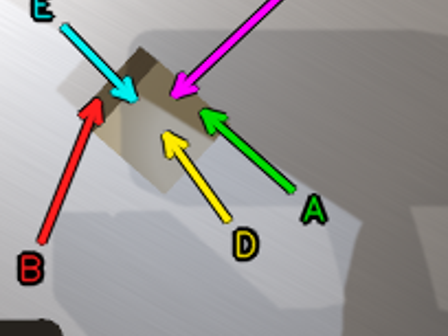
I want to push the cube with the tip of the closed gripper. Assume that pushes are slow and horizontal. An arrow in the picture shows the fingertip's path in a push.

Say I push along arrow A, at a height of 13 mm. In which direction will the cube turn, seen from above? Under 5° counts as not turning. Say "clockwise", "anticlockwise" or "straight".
anticlockwise
